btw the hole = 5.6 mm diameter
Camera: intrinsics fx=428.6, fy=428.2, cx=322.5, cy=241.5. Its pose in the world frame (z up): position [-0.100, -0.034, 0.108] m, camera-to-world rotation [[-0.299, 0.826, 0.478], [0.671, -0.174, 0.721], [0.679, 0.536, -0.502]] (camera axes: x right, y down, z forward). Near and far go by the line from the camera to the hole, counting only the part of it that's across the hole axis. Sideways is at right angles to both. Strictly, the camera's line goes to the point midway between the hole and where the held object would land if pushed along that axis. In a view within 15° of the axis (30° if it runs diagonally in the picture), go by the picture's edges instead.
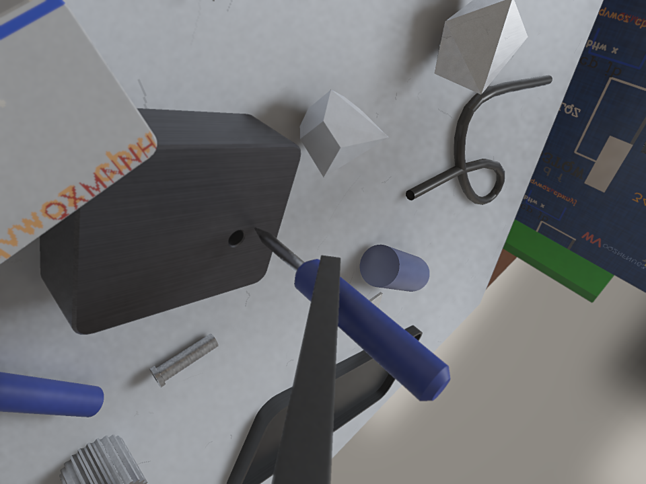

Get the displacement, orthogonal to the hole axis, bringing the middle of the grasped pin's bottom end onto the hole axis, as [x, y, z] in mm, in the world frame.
[2.9, -6.2, 0.0]

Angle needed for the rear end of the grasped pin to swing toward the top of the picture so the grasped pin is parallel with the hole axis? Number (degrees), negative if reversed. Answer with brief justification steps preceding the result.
Tip at (255, 228)
50 mm back along its center line: (371, 329)
If it were straight, that would be at (371, 329)
The difference has a component of 0.0 px toward the bottom of the picture
At about 3.9 px/mm, that's 0.0 / 3.9 = 0.0 mm
Its rear end leans asin(0.0 / 50) = 0° that way
=> 0

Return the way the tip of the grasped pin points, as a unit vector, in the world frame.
[0.00, 0.00, -1.00]

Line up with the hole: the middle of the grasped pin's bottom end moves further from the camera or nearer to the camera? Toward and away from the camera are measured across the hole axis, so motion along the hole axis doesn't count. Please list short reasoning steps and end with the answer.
Tip at (255, 228), hole at (236, 238)
Gap along the axis ≈ 0.1 mm
Pushed straight in, it lands at (254, 227)
Its miss has a component of 5.8 px further from the camera
Scale that way ≈ 2.02 px/mm
Offset = 5.8 / 2.02 = 2.9 mm
=> nearer

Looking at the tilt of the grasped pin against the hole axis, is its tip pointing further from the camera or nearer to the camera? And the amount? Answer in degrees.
0°

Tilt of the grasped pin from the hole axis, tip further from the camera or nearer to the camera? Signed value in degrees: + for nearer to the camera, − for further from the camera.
0

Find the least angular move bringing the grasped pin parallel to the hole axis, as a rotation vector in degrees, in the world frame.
[0, 0, 0]

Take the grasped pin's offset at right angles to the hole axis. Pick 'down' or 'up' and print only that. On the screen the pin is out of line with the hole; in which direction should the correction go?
down

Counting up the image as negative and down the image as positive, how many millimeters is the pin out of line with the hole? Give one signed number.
-6.2 mm

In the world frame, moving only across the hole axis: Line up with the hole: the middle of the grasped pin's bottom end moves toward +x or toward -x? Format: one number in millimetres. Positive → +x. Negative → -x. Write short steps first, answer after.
Move toward the bottom of the picture ≈ 6.2 mm, along [0.76, -0.65, 0.00]
Move further from the camera ≈ -2.9 mm, along [0.65, 0.76, 0.00]
x: 6.2 × 0.76 + -2.9 × 0.65 = 2.8 mm
=> 2.8
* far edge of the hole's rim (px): (241, 242)
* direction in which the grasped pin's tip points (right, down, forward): [-0.68, -0.54, 0.50]
